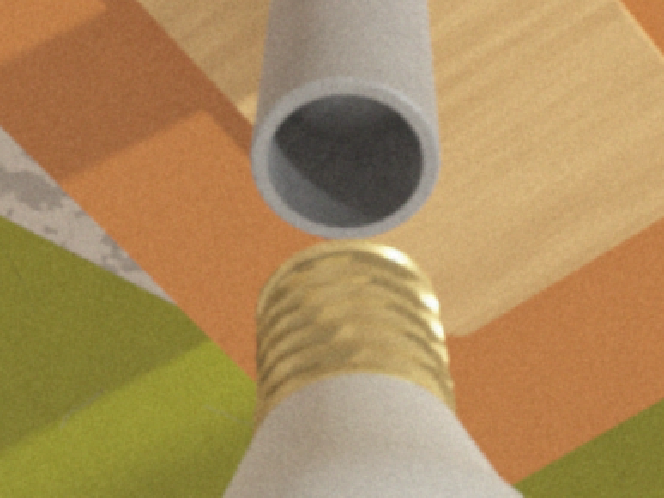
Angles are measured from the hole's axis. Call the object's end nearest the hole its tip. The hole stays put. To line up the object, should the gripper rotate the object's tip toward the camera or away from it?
Rotate the tip 2° away from the camera.
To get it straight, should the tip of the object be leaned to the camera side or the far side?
Lean it 2° to the far side.
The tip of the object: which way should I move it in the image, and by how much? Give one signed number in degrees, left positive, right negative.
-4°
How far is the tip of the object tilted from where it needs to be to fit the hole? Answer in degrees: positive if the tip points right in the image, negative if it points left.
-4°
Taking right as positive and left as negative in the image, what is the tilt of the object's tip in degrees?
-4°
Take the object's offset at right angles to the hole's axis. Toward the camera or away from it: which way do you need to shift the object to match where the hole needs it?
Away
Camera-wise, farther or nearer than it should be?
Nearer
